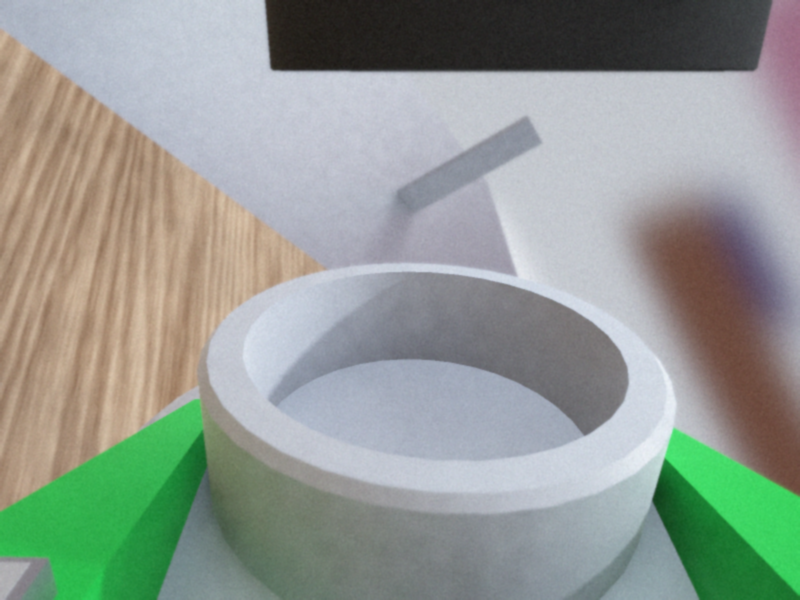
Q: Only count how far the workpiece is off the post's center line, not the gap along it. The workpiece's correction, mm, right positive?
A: -4.6 mm
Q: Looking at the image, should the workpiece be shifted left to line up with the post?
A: Yes
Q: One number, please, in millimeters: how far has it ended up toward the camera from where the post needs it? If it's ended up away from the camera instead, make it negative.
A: -18.8 mm
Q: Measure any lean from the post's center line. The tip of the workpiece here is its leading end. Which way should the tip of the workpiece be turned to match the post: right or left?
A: Left
